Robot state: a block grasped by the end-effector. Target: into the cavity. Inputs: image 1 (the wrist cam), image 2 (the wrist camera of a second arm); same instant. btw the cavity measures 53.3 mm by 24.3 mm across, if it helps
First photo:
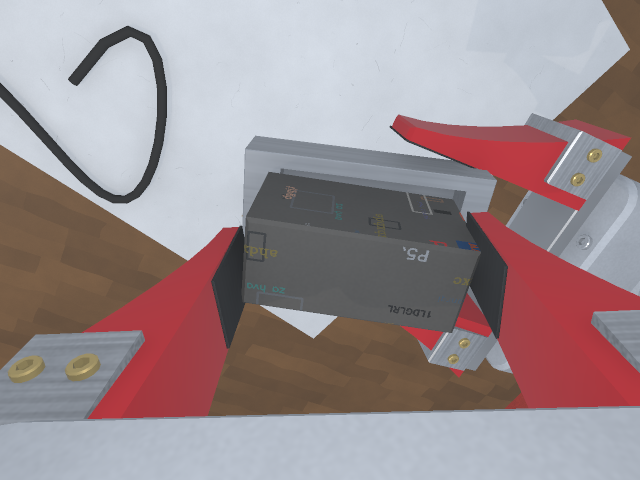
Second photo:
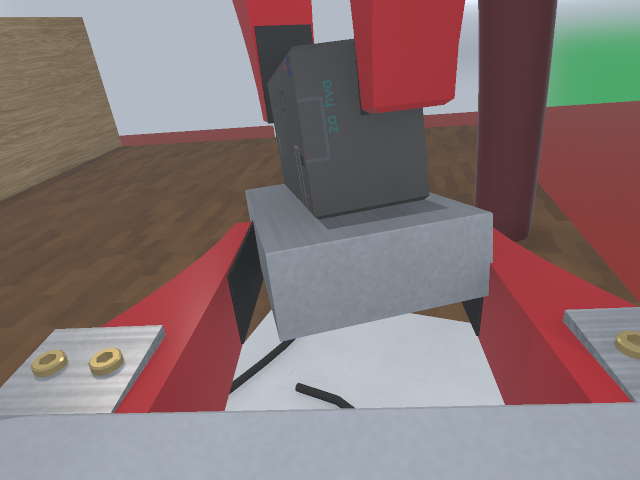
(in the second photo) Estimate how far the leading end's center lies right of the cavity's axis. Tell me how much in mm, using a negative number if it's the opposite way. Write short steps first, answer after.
Leading end at (341, 191), cavity at (350, 196)
Gap along the axis ≈ 0.7 mm
Pushed straight in, it lands at (341, 194)
Its miss has a component of 7.9 px left
Scale that way ≈ 3.99 px/mm
Offset = 7.9 / 3.99 = 2.0 mm
Answer: -2.0
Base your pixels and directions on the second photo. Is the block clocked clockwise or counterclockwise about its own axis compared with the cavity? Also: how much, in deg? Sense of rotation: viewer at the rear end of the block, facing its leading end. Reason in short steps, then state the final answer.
Across its leading end, its midline runs from (299, 199) to (382, 184)
Matched to the cavity, that would run from (300, 199) to (381, 184)
So it's rolled about 1° clockwise
Answer: Clockwise, 1 deg
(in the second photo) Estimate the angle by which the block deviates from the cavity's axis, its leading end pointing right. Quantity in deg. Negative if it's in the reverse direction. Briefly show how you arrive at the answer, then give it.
Leading end at (341, 191)
30 mm back along its center line: (324, 66)
If it were straight, that would be at (327, 66)
The difference has a component of 3.3 px left
At about 4.26 px/mm, that's 3.3 / 4.26 = 0.8 mm
Its rear end leans asin(0.8 / 30) = 2° that way, so its leading end points right
Answer: 2
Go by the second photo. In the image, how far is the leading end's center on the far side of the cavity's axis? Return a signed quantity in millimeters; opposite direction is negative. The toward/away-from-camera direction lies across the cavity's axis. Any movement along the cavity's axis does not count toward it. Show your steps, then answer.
The second photo: leading end at (341, 191), cavity at (350, 196)
The first photo: leading end at (353, 221), cavity at (366, 218)
Let g be the gap along the axis, d the offset away from the second photo's camera, and s the offset to the right in the second photo
s ≈ -2.0 mm
In the second photo it looks 1.4 mm out along the axis: 0.98 g + 0.19 d = 1.4
In the first photo it looks -3.8 mm across the axis (right is positive): -0.86 d + 0.51 s = -3.8
Solving: g = 0.8 mm, d = 3.2 mm
Answer: 3.2
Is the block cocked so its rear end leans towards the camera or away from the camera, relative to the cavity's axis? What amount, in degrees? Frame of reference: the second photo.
0 deg
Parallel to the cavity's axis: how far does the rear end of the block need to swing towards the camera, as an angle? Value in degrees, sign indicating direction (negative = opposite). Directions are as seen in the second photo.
0
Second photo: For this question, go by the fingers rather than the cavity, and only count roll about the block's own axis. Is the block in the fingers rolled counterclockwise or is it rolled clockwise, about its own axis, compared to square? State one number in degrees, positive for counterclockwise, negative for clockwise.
-13
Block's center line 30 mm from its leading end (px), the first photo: (355, 277)
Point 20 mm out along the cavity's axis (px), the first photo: (370, 250)
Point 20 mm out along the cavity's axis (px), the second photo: (341, 112)
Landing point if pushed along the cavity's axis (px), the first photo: (353, 220)
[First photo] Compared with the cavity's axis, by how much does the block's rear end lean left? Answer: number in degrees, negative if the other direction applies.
1
